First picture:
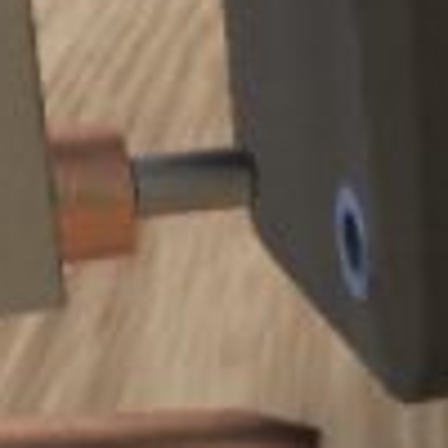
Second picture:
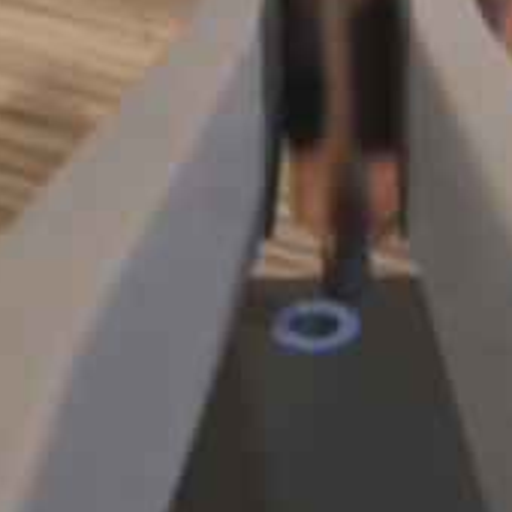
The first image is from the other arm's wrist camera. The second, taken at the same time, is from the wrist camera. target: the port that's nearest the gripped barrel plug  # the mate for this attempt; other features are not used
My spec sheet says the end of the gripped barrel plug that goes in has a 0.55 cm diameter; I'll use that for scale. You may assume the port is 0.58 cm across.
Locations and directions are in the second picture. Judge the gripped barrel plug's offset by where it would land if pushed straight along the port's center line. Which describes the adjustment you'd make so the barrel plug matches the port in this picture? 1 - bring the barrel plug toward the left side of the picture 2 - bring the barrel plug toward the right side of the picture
1

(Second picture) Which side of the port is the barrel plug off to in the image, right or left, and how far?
Right, 3.8 mm

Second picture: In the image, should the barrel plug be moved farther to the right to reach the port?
No

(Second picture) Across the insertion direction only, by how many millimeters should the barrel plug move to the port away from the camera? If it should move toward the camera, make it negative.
+6.1 mm

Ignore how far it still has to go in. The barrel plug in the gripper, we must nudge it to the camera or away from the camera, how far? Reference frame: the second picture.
Away from the camera, 6.1 mm.

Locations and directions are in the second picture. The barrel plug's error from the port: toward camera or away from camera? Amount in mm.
Toward camera, 6.1 mm.
